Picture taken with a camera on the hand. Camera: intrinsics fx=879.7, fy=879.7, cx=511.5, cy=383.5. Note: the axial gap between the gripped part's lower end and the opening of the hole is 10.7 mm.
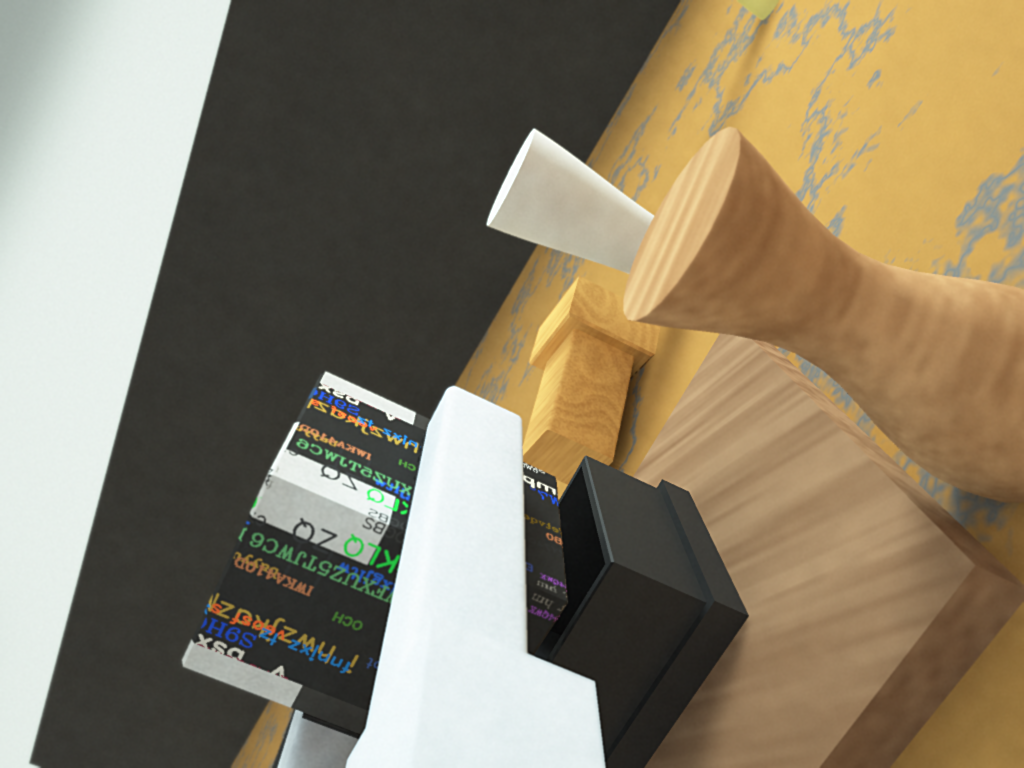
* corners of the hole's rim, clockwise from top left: (581, 465), (605, 564), (500, 733), (497, 608)
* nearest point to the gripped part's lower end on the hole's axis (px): (501, 571)
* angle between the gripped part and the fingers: 90°
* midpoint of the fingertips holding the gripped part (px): (415, 532)
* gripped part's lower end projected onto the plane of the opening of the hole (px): (559, 634)
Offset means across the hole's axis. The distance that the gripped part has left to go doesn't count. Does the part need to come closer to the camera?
No.
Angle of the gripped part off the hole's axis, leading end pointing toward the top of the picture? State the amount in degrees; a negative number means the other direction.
0
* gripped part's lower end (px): (511, 614)
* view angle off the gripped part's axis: 74°
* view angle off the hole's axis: 73°
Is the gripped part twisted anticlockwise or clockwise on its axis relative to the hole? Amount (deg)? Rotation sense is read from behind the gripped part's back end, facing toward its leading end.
clockwise, 4°
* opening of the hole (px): (544, 589)
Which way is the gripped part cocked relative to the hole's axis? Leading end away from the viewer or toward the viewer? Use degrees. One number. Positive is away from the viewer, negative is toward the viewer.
0
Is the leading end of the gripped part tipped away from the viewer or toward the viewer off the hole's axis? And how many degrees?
0°
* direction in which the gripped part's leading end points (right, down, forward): [0.89, 0.42, 0.18]
